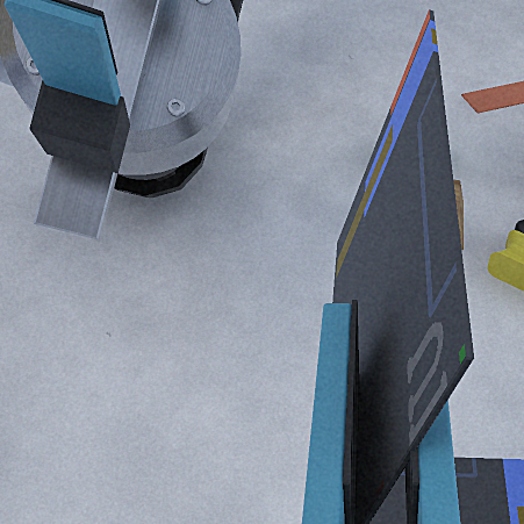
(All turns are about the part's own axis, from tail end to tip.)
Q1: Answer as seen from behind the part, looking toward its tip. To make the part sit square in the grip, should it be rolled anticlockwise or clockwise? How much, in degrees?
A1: anticlockwise, 19.7°
